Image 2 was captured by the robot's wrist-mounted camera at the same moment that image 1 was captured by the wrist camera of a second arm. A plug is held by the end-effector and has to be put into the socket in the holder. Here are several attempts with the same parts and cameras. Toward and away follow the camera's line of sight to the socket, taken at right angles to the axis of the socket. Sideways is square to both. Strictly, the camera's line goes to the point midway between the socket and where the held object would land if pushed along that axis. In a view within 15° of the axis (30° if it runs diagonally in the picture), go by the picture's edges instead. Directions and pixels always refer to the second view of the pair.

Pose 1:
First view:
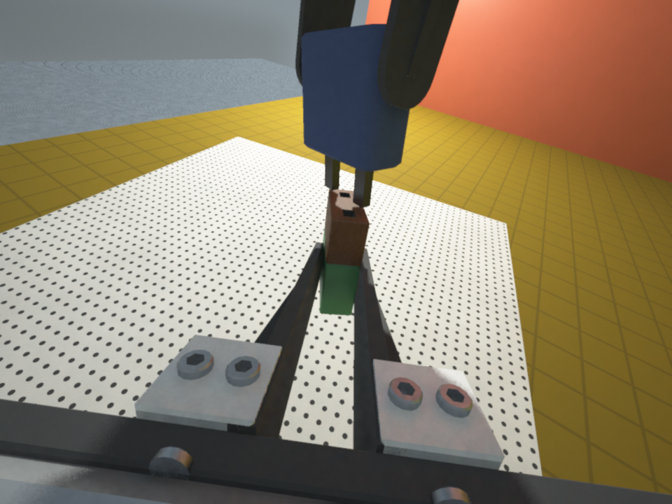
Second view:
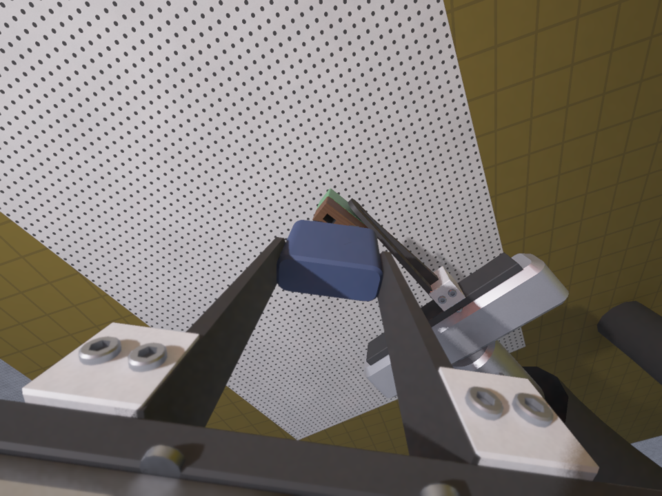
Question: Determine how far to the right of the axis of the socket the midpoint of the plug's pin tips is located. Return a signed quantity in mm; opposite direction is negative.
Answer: -4.9
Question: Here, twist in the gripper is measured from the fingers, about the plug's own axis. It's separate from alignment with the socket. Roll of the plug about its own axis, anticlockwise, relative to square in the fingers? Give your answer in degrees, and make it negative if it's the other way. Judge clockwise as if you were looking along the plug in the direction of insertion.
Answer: 0
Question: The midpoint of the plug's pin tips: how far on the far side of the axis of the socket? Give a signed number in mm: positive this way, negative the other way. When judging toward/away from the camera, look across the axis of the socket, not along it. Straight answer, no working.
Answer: -3.0
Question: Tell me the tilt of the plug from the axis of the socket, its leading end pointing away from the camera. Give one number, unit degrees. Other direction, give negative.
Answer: -6
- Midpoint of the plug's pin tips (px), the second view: x=335, y=225
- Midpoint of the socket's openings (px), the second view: x=343, y=230

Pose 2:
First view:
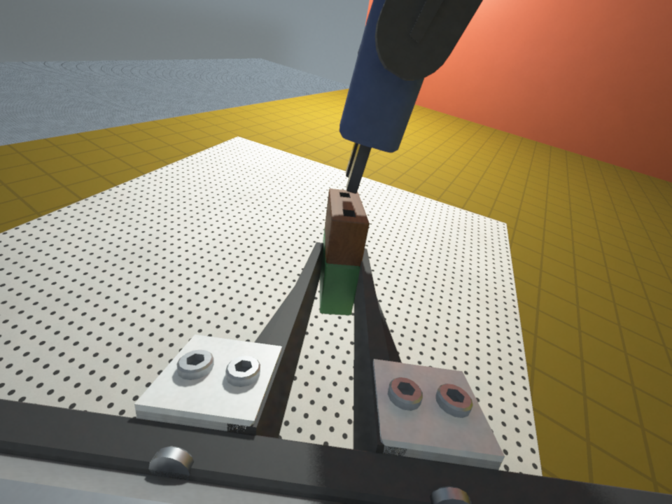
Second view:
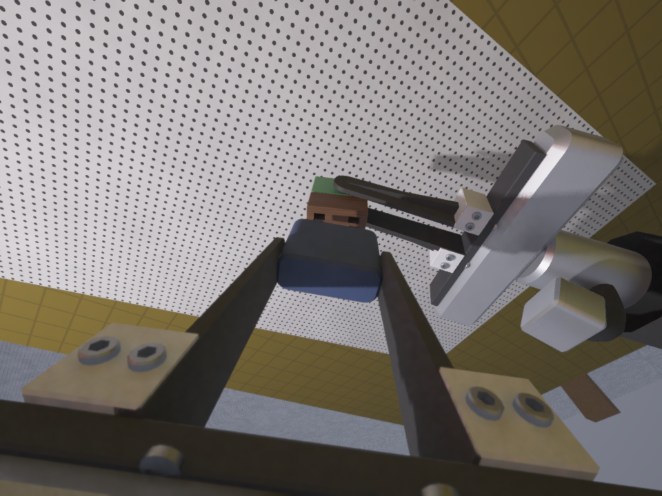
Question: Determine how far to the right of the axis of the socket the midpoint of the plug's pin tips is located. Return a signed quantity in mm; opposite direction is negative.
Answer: 0.0
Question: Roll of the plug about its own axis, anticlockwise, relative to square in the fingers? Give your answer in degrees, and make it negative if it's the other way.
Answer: -3
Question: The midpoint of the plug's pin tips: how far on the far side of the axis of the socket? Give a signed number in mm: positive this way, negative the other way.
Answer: -0.1
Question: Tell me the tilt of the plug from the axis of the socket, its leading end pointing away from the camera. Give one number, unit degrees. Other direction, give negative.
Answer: +9
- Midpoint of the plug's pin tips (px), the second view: x=335, y=225
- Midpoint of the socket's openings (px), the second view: x=336, y=218

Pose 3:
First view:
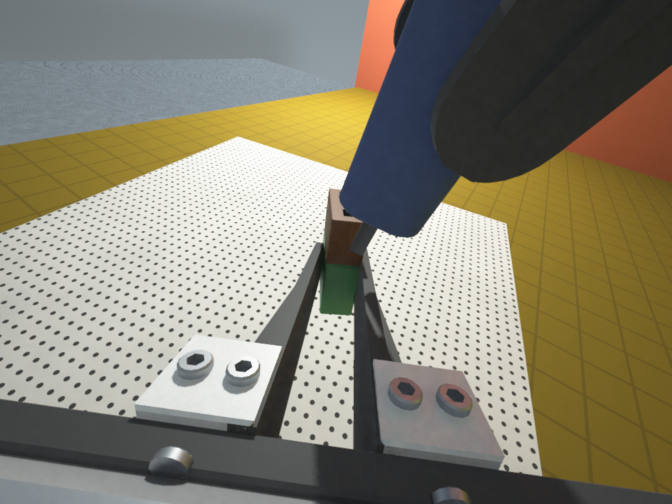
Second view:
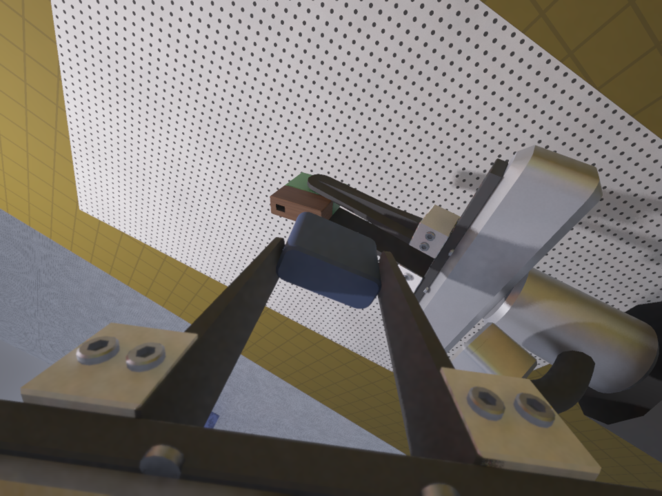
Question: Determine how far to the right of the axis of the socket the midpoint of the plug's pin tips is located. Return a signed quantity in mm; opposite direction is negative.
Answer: +24.4
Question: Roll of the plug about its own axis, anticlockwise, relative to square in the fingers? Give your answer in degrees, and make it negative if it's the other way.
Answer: -17
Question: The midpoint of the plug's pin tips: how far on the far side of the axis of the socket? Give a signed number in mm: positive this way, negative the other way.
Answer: -19.6
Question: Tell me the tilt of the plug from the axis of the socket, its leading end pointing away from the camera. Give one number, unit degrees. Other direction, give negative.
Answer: +19
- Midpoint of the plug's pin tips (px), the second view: x=335, y=225
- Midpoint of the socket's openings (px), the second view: x=294, y=212

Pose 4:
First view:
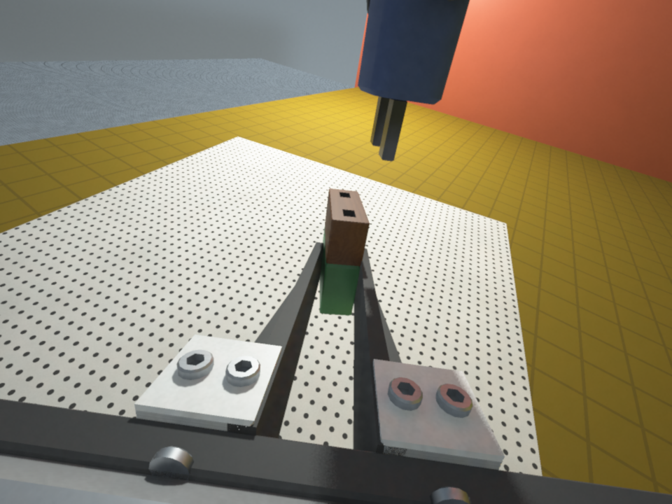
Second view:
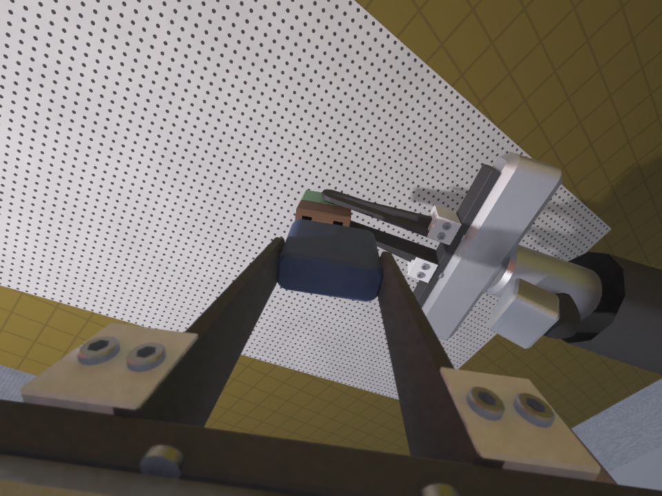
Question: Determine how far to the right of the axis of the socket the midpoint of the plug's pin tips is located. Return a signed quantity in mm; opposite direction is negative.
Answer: +7.2
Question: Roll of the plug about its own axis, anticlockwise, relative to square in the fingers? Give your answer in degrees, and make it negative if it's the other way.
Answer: -3
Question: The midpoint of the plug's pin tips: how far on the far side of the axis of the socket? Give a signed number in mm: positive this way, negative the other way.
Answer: -8.4
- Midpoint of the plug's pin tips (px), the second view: x=332, y=226
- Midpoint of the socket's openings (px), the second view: x=322, y=222
